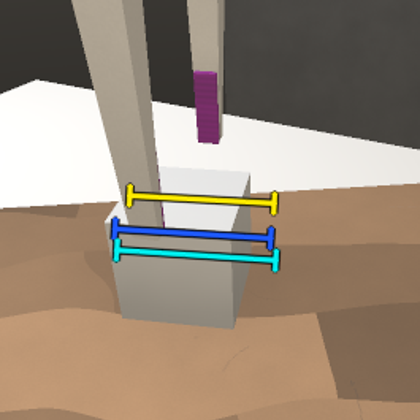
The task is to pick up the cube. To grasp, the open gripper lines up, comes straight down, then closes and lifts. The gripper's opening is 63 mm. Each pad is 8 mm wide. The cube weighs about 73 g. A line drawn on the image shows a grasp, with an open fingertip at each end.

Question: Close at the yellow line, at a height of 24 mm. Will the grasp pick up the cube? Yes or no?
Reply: No
